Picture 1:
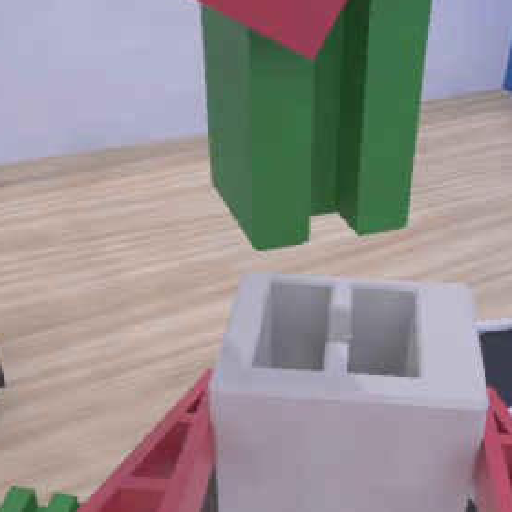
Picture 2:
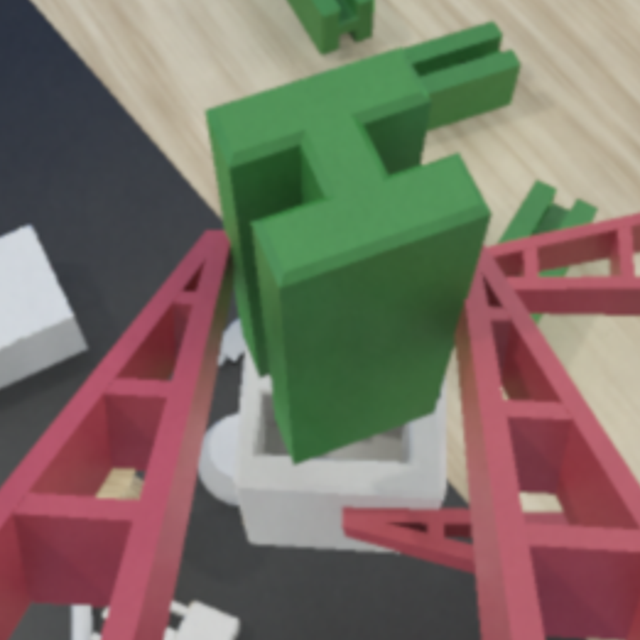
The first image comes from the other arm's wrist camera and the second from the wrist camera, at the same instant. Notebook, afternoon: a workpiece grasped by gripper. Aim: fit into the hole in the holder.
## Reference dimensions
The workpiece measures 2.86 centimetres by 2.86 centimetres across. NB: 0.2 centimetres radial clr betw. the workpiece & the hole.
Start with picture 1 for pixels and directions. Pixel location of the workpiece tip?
[304, 209]
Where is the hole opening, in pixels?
[339, 323]
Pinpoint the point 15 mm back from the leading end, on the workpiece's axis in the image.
[306, 129]
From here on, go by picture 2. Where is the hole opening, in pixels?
[335, 386]
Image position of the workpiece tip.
[336, 375]
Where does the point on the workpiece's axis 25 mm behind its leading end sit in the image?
[338, 321]
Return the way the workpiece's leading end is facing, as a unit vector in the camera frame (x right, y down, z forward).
[0.02, 0.43, 0.90]
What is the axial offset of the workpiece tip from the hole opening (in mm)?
25.1
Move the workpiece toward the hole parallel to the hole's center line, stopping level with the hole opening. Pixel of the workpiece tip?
[334, 419]
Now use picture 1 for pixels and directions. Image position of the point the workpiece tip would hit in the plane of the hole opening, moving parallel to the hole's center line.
[302, 321]
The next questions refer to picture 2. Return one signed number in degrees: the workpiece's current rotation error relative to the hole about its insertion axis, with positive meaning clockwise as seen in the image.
-24.6
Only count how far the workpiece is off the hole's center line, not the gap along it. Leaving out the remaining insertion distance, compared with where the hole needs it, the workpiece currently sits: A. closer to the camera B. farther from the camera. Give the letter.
A
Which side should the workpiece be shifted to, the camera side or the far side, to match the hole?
The far side, 7.6 mm.
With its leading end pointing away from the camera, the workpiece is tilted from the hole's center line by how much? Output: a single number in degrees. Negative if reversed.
0.1
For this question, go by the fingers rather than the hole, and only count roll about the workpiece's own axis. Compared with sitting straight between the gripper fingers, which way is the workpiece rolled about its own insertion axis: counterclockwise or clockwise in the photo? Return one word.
counterclockwise
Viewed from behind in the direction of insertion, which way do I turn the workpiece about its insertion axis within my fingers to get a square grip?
Clockwise
